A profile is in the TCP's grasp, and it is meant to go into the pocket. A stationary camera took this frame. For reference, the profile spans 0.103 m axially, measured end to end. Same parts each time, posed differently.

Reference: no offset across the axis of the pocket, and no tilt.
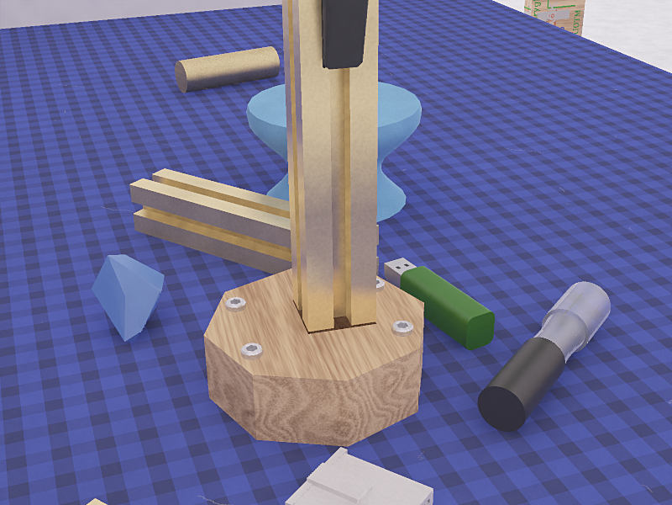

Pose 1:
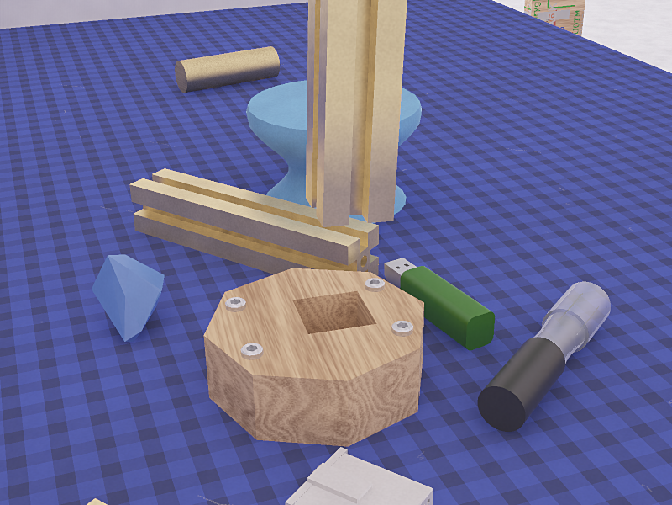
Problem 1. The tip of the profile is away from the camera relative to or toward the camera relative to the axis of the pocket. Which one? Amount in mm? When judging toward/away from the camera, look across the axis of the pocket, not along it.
away, 1.2 mm
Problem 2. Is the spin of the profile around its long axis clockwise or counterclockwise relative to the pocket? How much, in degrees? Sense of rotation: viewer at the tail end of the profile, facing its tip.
0°
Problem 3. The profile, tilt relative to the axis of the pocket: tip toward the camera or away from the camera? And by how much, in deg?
away, 1°
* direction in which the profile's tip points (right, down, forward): [-0.03, 0.89, 0.46]

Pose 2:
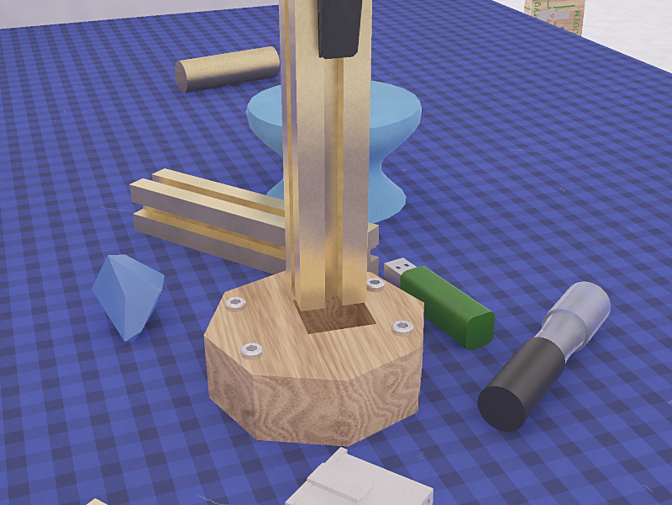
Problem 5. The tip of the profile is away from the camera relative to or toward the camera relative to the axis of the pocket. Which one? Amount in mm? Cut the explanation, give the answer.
away, 11.0 mm
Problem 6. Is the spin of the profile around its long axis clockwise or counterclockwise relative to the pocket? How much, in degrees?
0°
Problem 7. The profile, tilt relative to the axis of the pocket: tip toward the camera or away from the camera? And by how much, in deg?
away, 2°
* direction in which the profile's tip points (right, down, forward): [0.00, 0.88, 0.48]

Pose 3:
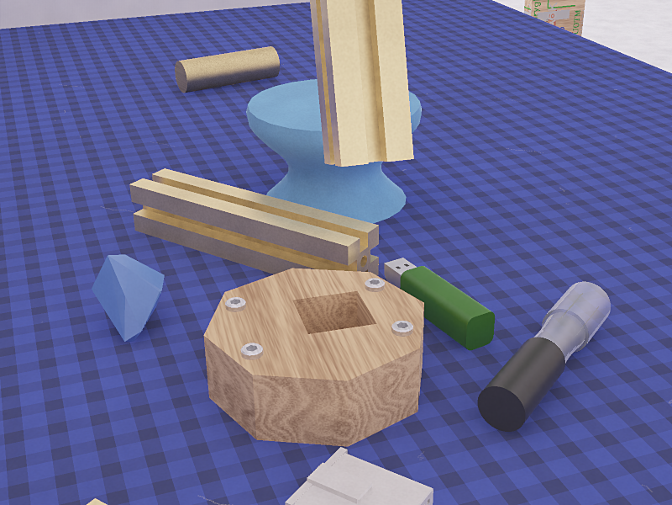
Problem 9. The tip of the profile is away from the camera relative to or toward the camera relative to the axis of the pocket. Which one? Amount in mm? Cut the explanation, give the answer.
away, 3.1 mm
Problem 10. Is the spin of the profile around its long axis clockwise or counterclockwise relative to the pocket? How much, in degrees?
clockwise, 1°
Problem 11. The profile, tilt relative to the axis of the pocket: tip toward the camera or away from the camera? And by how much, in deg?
toward, 18°
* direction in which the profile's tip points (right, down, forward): [0.09, 0.98, 0.16]

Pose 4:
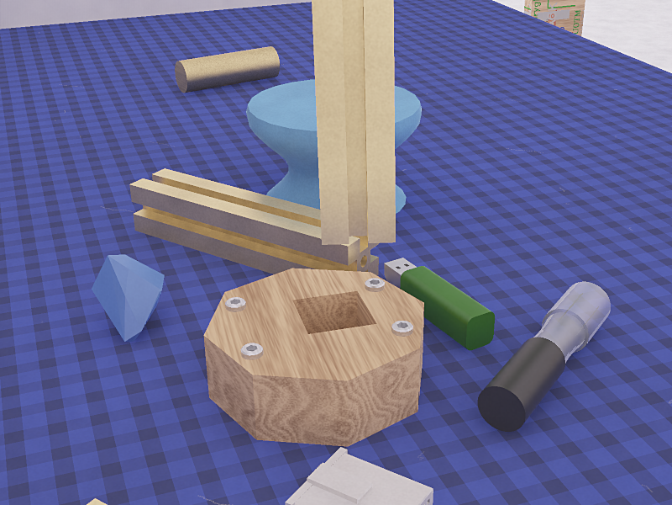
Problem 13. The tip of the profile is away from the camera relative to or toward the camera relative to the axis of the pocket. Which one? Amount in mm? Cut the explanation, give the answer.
toward, 2.0 mm
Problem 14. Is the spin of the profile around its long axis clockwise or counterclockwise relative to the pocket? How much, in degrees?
clockwise, 14°
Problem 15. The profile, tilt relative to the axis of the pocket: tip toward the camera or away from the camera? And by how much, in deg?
toward, 4°
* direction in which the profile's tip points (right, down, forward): [0.03, 0.92, 0.39]

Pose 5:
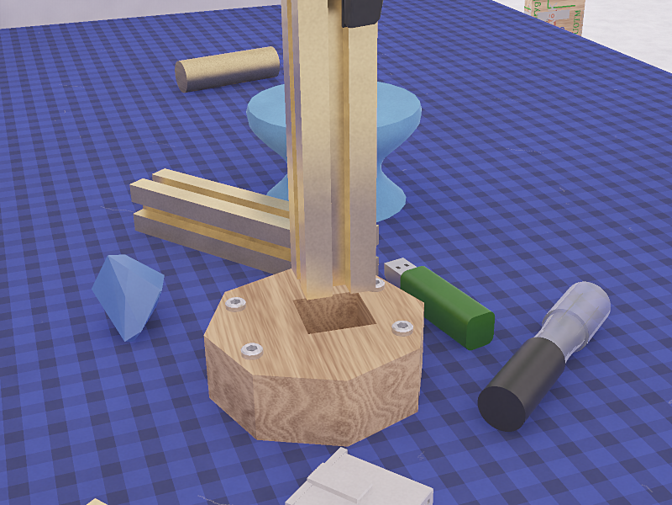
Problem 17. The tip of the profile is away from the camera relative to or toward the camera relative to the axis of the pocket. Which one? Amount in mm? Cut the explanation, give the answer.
0.0 mm
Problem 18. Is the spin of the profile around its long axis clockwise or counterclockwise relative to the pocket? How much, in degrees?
0°
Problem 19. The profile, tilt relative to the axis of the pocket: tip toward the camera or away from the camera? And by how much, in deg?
0°
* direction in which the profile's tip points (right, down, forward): [0.01, 0.89, 0.45]

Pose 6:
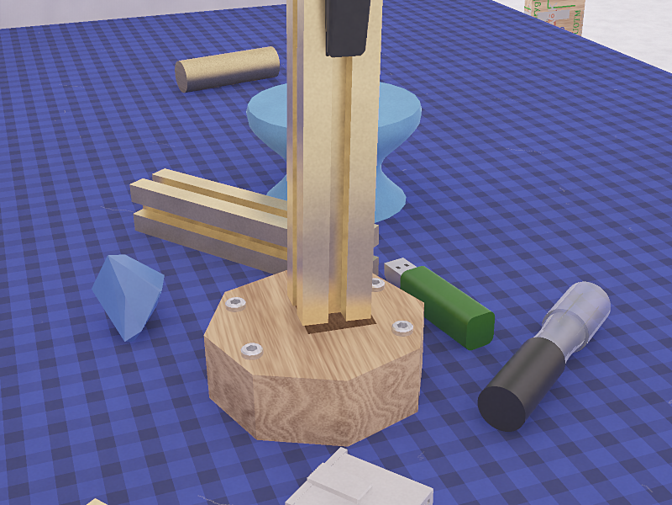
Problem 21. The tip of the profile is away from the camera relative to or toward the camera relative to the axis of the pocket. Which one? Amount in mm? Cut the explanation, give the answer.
toward, 1.6 mm
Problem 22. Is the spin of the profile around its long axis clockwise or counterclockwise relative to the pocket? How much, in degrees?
0°
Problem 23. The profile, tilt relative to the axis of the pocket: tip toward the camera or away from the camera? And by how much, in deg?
toward, 3°
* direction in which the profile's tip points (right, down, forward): [-0.02, 0.92, 0.40]

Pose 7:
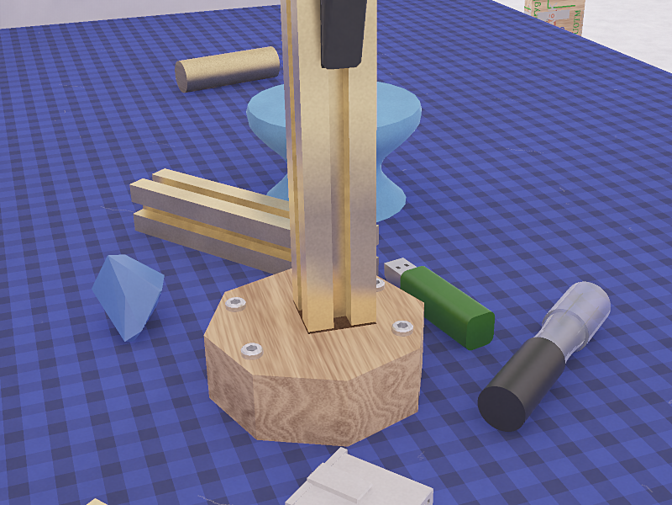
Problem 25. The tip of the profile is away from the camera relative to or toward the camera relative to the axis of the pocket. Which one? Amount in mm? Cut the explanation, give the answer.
0.0 mm
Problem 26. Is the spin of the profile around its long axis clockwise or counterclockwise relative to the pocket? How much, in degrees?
0°
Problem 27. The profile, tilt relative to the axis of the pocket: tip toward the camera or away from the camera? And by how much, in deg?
0°
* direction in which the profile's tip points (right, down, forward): [0.02, 0.89, 0.45]
